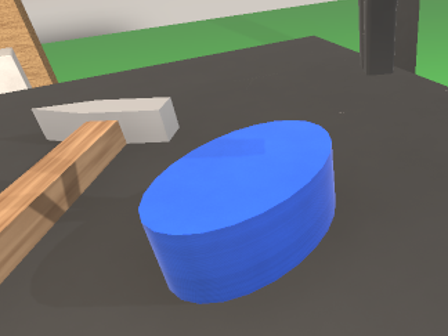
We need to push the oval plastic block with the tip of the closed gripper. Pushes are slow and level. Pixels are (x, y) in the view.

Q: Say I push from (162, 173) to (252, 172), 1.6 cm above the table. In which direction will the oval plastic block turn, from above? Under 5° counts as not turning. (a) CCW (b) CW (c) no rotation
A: b
